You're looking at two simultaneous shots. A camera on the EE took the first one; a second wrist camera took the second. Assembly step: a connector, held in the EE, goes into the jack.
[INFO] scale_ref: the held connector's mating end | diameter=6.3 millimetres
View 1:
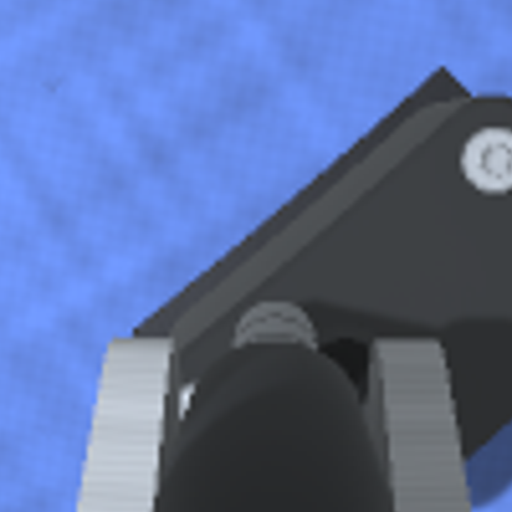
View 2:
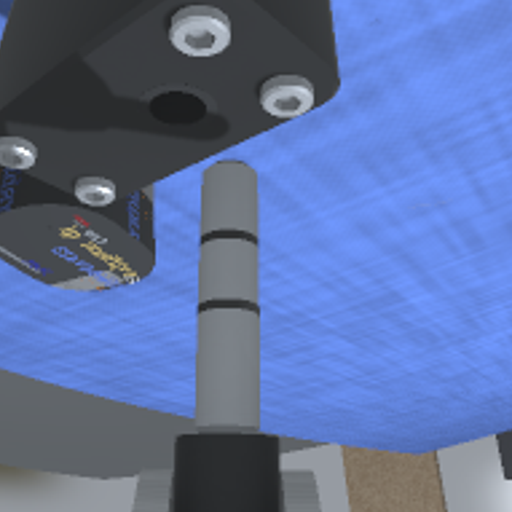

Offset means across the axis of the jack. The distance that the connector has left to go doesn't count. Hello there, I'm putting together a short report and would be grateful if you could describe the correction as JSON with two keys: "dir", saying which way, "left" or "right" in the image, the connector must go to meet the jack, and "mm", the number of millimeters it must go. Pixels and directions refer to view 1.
{"dir": "right", "mm": 6}
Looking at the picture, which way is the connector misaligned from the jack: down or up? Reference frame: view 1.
Up
